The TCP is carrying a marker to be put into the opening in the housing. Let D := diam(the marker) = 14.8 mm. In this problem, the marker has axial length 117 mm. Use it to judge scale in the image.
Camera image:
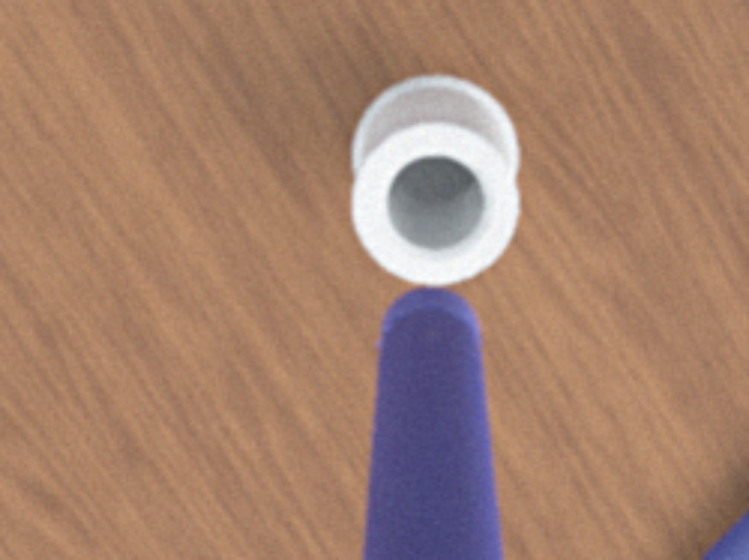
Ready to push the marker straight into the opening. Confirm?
Yes. It's lined up and straight, so guide it straight in.

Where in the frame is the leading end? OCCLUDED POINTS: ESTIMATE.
[429, 331]

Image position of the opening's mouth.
[435, 204]

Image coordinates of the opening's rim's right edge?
[485, 204]

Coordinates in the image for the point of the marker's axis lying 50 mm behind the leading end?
[431, 463]

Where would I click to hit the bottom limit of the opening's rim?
[435, 253]

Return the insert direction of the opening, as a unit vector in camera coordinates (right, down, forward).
[0.00, -0.27, 0.96]

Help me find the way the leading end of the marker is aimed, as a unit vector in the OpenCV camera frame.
[-0.01, -0.26, 0.96]

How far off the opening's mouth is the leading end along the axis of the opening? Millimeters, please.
Unclear from nearly end-on: probably 55 to 88 mm. A look from the side would settle it.

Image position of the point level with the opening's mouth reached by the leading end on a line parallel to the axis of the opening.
[430, 204]

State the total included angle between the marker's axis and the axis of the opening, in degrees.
0 deg
